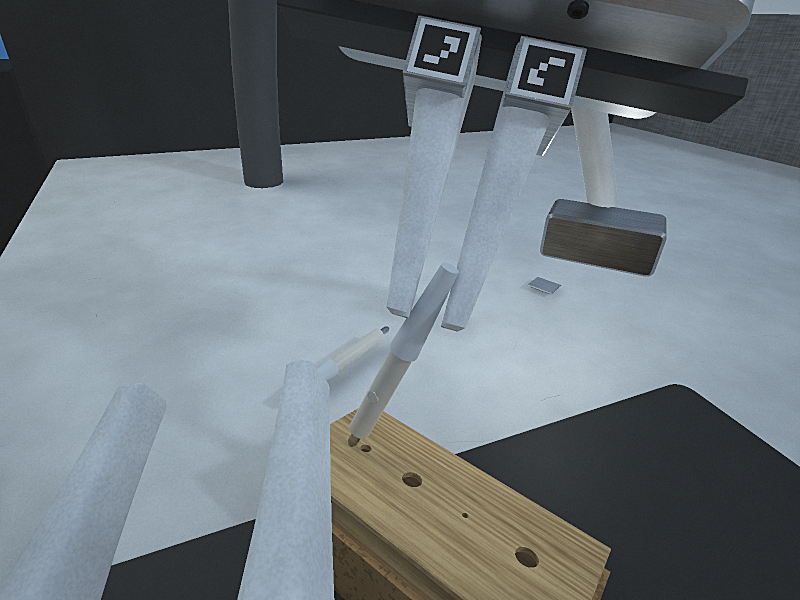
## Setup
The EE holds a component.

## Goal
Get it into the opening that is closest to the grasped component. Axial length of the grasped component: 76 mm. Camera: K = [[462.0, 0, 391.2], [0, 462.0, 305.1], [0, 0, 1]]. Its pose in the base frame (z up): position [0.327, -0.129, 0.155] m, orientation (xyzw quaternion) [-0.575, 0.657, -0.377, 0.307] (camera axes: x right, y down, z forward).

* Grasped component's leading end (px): (351, 444)
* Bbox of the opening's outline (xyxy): [360, 444, 371, 452]
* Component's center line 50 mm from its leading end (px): (409, 339)
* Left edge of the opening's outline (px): (360, 447)
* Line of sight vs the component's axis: 43°
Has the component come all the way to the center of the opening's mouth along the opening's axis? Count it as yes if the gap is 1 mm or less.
Yes
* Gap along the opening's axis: 0.0005 m
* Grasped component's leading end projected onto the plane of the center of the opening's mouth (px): (351, 445)
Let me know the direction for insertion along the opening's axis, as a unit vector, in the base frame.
[-0.15, 0.16, -0.98]
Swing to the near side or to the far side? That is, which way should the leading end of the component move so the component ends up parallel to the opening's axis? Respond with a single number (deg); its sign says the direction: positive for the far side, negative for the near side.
-10
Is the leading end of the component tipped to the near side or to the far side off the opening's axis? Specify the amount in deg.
Far side, 10°
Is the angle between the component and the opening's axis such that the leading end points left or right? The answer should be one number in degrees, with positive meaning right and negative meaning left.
-14
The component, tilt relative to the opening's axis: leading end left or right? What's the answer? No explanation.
Left
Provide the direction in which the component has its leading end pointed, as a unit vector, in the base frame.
[0.07, 0.36, -0.93]
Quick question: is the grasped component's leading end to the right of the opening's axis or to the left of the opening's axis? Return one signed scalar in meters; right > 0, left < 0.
-0.0053
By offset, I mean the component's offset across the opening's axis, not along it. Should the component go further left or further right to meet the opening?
right
